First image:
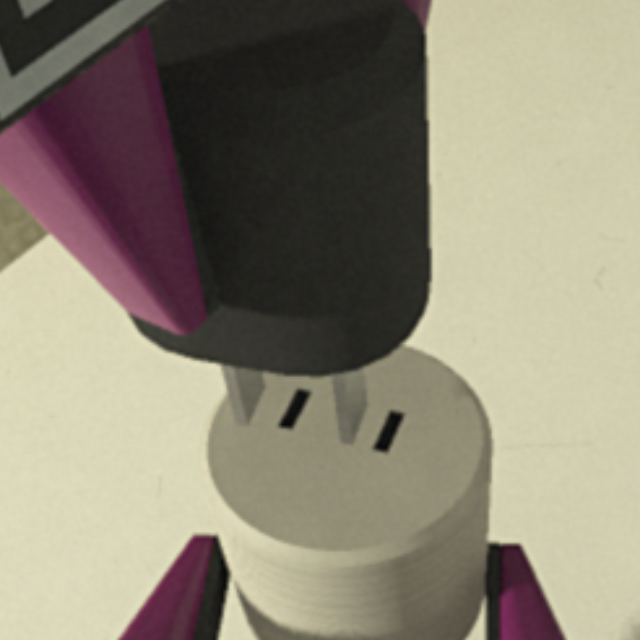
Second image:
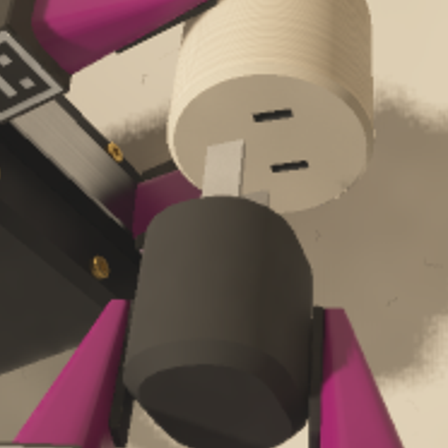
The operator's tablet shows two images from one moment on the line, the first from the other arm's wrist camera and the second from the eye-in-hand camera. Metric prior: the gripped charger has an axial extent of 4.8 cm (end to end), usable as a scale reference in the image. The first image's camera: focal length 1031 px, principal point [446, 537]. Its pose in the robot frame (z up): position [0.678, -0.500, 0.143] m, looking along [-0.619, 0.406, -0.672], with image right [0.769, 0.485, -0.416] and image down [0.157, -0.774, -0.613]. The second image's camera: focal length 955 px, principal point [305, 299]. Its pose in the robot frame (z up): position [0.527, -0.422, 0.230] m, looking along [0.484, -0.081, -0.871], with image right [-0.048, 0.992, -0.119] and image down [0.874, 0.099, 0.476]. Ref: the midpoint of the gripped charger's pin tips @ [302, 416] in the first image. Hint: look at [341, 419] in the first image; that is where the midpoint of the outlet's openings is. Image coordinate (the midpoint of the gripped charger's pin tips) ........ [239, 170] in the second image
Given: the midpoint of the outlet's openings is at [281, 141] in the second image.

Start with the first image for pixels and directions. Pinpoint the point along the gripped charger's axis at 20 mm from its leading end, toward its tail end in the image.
[279, 285]

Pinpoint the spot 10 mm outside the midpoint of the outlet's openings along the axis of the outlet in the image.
[334, 364]

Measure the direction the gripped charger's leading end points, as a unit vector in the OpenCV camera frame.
[0.00, 0.57, 0.82]

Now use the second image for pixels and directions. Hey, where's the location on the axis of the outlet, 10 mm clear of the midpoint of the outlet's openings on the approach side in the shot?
[279, 183]

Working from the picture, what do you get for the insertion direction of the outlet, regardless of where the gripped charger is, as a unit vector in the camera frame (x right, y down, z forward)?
[0.03, -0.81, 0.59]

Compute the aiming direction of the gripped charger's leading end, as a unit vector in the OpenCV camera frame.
[0.03, -0.81, 0.59]

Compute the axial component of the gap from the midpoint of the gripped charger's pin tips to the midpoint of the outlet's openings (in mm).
7.3

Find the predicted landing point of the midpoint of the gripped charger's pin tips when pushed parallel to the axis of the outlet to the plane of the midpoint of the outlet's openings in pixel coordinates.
[242, 140]

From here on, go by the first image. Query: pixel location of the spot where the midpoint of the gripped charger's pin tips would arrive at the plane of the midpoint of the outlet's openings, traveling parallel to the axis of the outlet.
[309, 456]

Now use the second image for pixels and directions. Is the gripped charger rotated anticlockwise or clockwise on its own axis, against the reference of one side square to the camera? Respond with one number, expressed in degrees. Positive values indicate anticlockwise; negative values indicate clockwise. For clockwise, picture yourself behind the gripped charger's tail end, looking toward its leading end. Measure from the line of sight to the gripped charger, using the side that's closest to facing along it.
23

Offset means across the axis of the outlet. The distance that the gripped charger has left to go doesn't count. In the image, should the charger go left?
No

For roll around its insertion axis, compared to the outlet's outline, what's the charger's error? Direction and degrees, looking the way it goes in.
Counterclockwise 4°

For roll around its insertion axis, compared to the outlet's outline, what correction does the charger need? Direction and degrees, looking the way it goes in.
Clockwise 4°

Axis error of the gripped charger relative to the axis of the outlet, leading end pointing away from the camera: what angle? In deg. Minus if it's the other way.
0

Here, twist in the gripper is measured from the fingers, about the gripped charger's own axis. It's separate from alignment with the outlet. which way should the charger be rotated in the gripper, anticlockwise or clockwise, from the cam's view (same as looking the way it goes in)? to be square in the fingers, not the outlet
clockwise

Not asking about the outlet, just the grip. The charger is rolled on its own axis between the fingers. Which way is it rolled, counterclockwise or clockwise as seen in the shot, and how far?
Counterclockwise, 17°
